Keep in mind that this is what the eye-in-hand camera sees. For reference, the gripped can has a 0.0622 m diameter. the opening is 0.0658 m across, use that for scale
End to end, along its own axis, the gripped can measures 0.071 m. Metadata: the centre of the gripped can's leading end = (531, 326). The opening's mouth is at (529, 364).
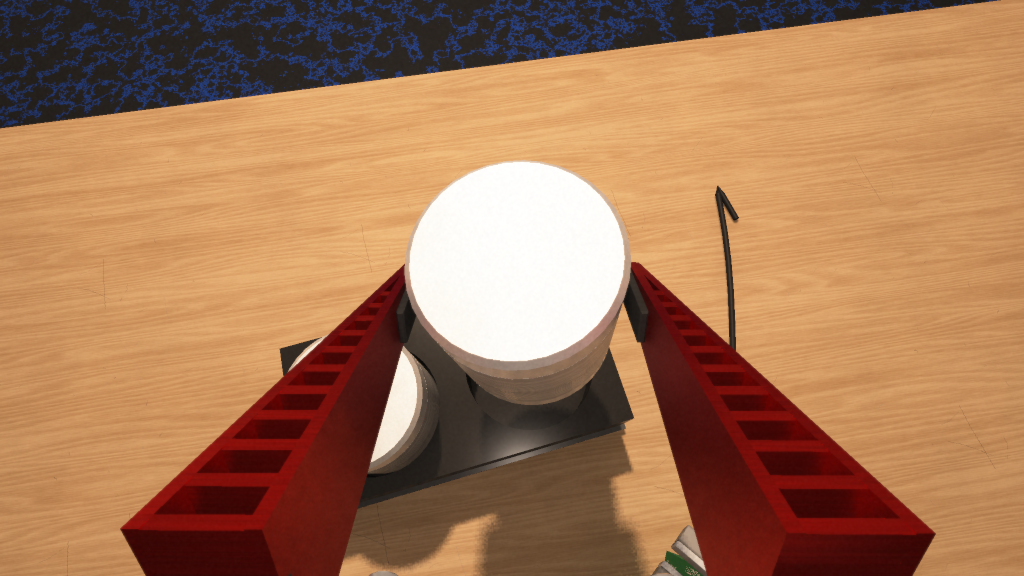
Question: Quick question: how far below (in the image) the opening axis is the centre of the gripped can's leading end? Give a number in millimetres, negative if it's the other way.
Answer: -2.3

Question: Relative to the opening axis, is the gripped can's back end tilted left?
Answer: Yes

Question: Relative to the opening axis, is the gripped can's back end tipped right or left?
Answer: Left

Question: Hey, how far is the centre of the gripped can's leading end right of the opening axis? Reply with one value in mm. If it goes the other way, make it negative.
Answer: 0.3
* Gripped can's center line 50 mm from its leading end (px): (521, 282)
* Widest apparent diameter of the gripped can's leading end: 146 px
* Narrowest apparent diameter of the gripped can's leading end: 140 px
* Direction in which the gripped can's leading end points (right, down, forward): [0.10, 0.34, 0.94]
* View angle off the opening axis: 11°

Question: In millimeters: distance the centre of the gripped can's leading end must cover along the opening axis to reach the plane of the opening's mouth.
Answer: Hard to tell when looking along the axis: about 62 to 90 mm. A side view would help.
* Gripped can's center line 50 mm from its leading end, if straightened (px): (534, 283)
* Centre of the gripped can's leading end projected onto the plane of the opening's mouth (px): (529, 359)
